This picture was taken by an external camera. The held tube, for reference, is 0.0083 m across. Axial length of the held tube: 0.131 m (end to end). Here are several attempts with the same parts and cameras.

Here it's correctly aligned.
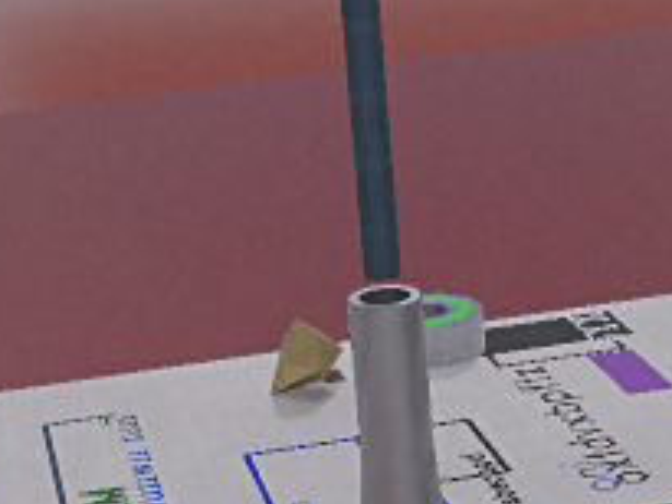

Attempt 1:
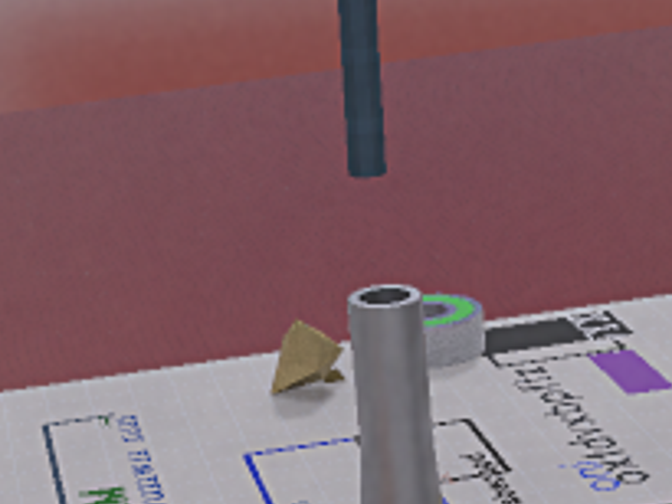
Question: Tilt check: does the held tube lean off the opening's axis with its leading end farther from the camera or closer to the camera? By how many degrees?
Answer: closer, 4.7 degrees
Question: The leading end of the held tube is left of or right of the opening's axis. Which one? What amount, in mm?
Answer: left, 1.5 mm
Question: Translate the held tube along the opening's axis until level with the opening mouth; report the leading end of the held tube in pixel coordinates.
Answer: (378, 300)
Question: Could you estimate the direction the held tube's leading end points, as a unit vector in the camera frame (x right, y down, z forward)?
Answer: [0.08, 0.98, 0.16]
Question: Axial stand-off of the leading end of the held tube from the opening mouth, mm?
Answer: 28.8 mm

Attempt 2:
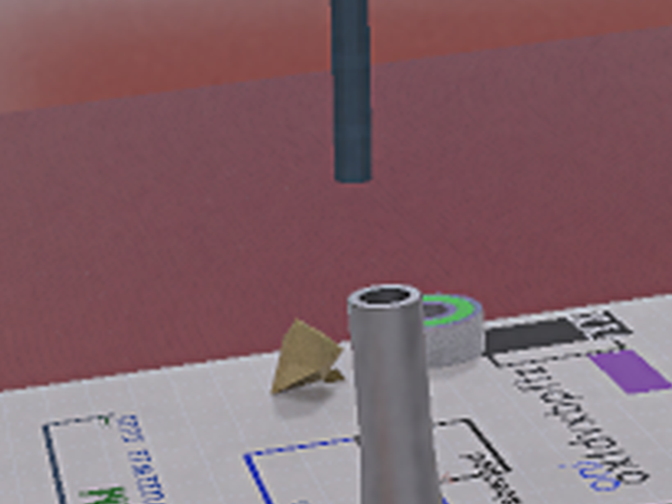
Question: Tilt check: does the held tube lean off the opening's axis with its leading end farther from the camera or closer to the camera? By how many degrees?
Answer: closer, 3.0 degrees
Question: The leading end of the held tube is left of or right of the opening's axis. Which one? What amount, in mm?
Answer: left, 4.6 mm
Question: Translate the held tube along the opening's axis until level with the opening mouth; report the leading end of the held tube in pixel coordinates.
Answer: (364, 303)
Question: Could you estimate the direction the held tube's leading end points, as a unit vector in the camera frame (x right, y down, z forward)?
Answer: [0.04, 0.98, 0.20]
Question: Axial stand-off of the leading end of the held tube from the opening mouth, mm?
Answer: 28.4 mm

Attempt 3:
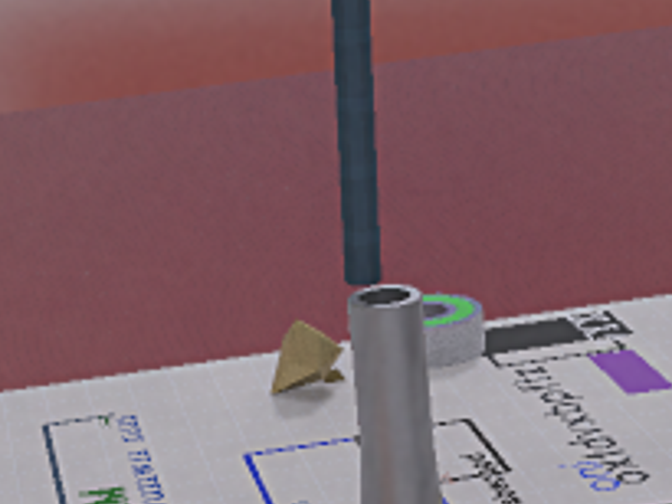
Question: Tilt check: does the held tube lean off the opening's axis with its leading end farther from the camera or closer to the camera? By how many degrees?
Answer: farther, 2.0 degrees
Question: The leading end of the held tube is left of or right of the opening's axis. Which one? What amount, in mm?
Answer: left, 4.4 mm
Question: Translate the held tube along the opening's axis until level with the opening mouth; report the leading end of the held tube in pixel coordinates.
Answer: (364, 292)
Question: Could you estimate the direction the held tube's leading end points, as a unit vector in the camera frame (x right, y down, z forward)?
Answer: [0.07, 0.96, 0.28]
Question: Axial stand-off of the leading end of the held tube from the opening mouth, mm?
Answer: 2.8 mm

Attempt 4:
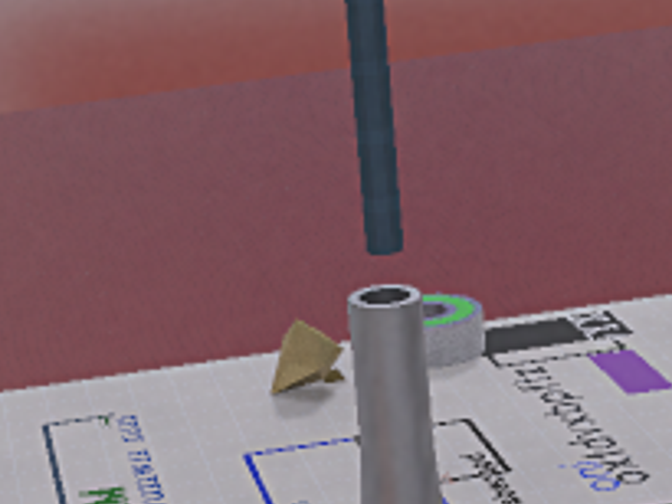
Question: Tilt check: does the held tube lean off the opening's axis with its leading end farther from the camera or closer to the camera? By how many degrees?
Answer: 0.0 degrees
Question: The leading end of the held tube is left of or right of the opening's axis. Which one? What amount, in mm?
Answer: right, 1.0 mm
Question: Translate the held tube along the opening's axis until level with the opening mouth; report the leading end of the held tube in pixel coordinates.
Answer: (389, 299)
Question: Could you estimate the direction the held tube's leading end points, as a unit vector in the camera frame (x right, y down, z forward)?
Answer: [0.10, 0.96, 0.24]
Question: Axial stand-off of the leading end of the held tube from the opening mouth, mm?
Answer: 11.5 mm

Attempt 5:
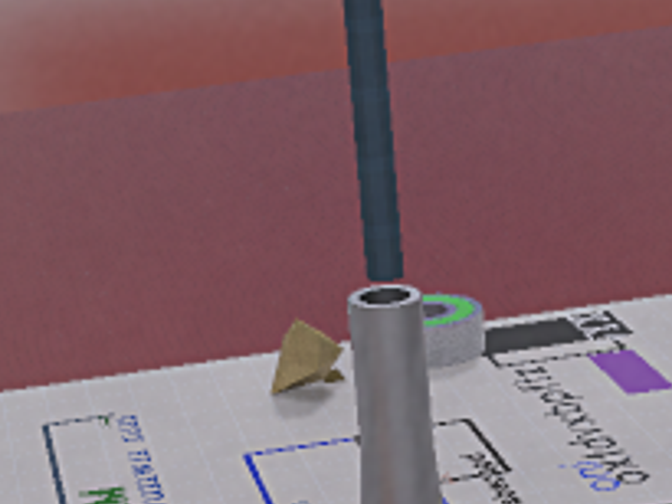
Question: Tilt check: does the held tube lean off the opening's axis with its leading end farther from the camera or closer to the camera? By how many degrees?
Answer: 0.0 degrees
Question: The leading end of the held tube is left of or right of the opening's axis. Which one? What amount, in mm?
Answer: right, 0.5 mm
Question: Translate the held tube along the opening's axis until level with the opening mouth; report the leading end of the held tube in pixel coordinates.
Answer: (387, 301)
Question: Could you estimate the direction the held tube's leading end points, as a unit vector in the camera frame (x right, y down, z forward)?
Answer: [0.10, 0.96, 0.24]
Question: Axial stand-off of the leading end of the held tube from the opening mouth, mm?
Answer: 5.8 mm

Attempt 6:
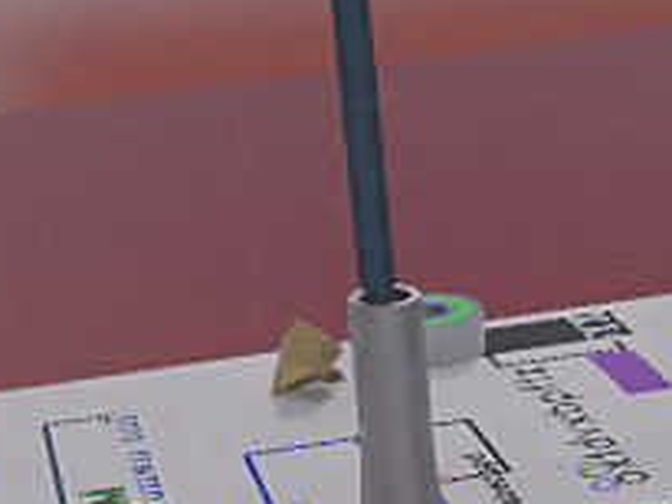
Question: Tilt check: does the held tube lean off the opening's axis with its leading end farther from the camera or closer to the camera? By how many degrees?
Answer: closer, 2.7 degrees
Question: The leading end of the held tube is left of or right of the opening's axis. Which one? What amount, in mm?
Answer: left, 1.3 mm
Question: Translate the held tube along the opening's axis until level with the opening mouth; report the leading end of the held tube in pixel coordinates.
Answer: (378, 295)
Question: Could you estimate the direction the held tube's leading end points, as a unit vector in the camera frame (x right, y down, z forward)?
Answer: [0.11, 0.97, 0.19]
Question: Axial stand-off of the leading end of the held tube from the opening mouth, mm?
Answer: 2.3 mm

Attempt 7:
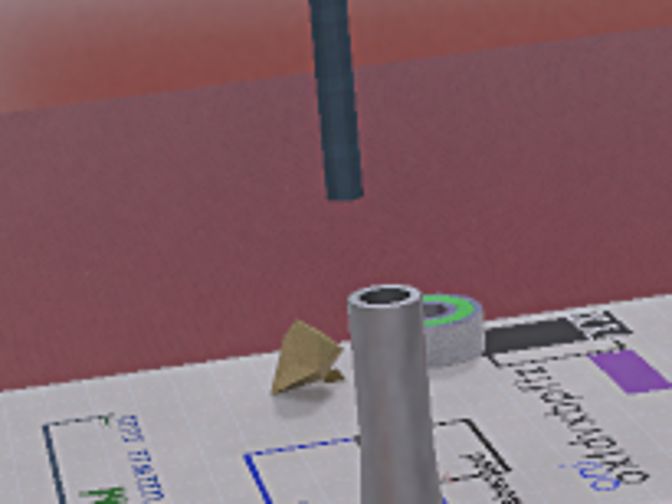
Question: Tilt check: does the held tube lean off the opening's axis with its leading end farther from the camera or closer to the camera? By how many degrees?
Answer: 0.0 degrees
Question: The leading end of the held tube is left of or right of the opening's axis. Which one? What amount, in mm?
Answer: left, 6.8 mm
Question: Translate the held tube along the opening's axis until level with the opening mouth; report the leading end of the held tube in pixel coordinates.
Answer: (353, 293)
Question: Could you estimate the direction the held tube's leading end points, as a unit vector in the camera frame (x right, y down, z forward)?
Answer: [0.10, 0.96, 0.24]
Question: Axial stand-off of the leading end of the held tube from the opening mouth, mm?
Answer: 22.5 mm
